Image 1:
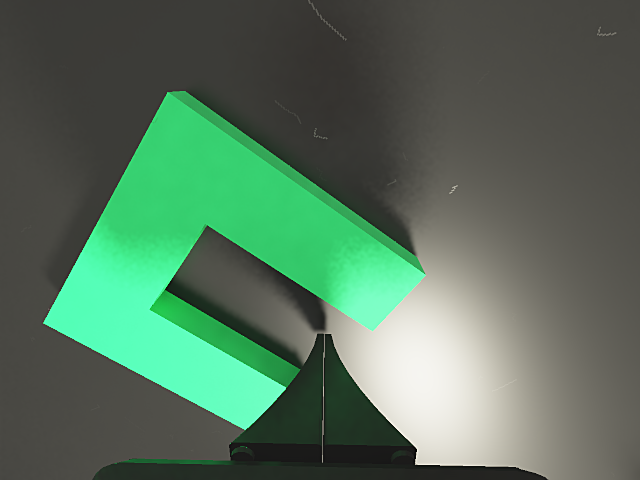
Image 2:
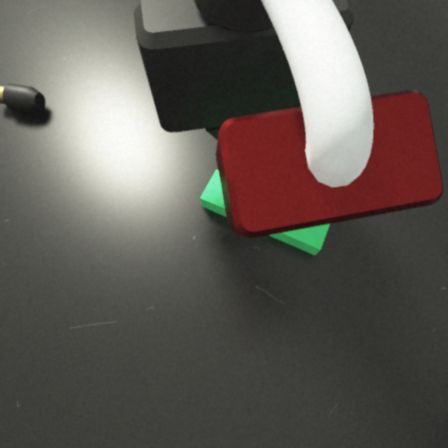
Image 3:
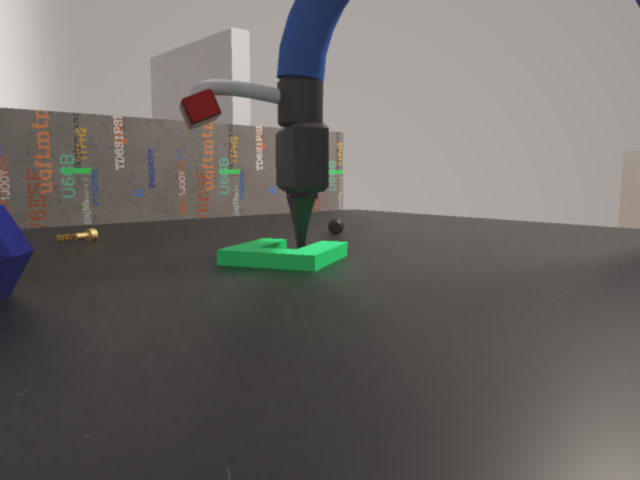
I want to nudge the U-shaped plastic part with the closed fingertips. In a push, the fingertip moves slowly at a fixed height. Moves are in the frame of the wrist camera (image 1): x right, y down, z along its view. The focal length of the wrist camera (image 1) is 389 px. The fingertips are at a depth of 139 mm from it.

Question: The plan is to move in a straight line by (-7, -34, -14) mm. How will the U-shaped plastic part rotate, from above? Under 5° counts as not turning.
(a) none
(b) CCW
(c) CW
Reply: b
